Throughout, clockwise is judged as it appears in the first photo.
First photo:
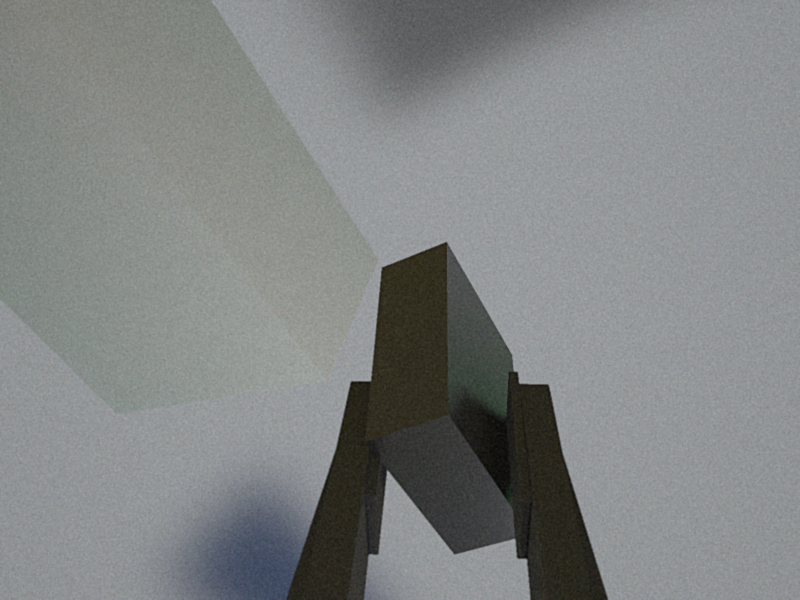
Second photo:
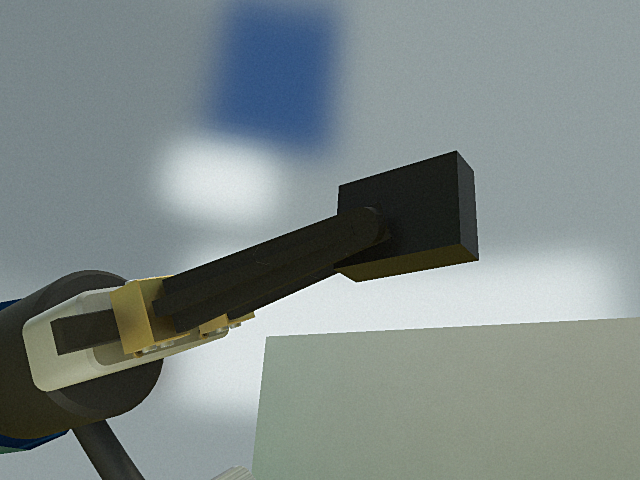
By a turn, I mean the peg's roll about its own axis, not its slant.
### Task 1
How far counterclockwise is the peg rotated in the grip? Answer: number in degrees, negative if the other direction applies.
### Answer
26

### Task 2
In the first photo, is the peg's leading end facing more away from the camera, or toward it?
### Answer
Away
